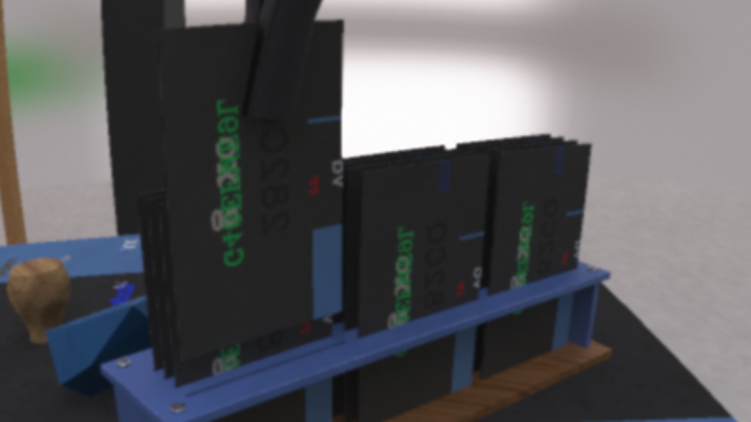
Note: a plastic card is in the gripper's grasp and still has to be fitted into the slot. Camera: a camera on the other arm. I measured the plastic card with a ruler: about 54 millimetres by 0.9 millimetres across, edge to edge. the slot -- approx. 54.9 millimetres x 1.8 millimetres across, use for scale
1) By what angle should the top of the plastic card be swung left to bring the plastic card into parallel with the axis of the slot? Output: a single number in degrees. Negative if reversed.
0

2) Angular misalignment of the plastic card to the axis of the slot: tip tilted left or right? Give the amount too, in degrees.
0°

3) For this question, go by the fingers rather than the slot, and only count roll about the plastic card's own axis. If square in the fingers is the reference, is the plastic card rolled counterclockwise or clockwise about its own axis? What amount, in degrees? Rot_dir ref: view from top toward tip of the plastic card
counterclockwise, 6°

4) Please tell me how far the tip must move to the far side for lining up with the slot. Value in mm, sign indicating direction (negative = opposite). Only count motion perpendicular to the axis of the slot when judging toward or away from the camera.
-2

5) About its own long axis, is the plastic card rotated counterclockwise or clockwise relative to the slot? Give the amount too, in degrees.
0°

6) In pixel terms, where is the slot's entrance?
(270, 366)

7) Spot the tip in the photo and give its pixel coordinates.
(265, 334)

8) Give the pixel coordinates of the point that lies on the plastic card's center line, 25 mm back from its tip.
(262, 250)

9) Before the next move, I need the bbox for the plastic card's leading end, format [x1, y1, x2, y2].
[185, 311, 337, 360]

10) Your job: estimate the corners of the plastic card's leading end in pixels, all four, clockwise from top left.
(185, 359), (336, 311), (337, 312), (187, 360)

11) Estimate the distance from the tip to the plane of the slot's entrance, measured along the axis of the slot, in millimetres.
9 mm

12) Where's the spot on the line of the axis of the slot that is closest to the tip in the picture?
(269, 337)

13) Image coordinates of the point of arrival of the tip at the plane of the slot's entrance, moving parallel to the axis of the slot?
(267, 363)
